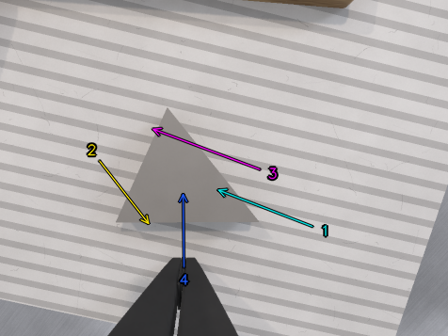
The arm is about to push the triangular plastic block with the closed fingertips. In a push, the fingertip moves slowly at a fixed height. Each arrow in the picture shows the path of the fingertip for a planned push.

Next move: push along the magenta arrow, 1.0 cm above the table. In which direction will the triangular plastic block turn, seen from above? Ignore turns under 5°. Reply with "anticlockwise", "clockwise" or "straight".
anticlockwise
